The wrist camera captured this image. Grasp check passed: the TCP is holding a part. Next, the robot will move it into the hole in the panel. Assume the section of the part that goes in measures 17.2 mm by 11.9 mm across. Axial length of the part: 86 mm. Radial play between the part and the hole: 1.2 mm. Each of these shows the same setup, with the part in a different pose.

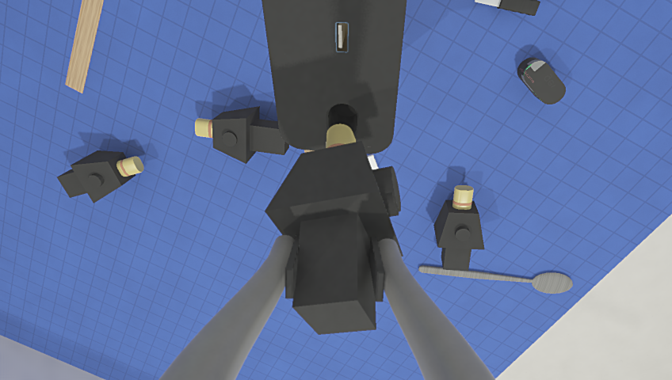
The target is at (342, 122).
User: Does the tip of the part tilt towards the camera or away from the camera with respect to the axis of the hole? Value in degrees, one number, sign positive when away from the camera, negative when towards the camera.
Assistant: -6

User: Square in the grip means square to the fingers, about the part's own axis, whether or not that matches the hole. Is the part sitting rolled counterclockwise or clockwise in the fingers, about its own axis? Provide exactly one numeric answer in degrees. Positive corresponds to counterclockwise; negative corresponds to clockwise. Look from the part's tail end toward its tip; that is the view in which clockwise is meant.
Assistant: 19

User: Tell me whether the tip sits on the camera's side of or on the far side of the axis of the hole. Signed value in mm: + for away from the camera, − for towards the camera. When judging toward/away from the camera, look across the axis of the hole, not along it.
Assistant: -1.9

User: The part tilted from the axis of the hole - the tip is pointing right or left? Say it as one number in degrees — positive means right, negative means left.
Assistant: -6

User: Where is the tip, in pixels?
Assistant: (341, 137)

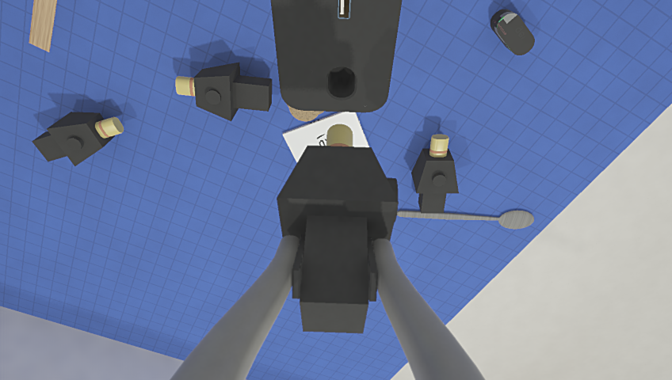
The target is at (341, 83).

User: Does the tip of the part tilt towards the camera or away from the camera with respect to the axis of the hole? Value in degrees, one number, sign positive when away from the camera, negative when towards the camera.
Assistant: 0

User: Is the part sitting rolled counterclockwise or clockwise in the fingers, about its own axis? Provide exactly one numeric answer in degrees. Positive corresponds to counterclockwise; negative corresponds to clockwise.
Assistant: 0

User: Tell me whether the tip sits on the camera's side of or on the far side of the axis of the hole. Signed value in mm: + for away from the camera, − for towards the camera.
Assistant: 0.0

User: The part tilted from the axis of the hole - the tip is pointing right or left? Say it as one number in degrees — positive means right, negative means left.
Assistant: 0

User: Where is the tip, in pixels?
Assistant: (339, 137)

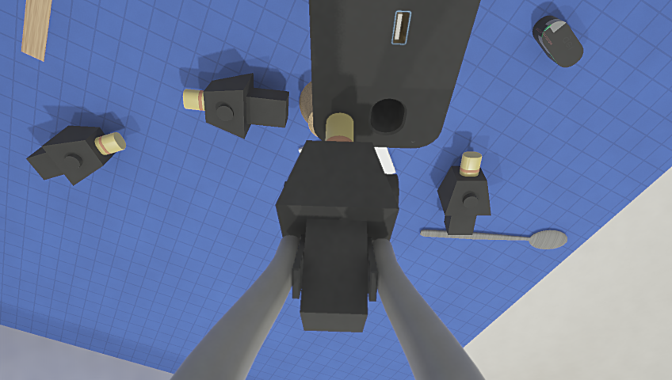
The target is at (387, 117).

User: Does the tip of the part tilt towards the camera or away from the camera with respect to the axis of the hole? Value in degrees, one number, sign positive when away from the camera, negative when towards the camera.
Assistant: -7

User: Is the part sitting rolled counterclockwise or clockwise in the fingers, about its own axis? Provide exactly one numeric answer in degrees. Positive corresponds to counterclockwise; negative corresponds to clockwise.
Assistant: 0

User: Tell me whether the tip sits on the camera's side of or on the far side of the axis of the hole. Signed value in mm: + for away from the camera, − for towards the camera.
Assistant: 2.9

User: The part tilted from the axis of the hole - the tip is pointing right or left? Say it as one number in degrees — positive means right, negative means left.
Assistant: 0

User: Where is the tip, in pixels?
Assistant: (339, 125)
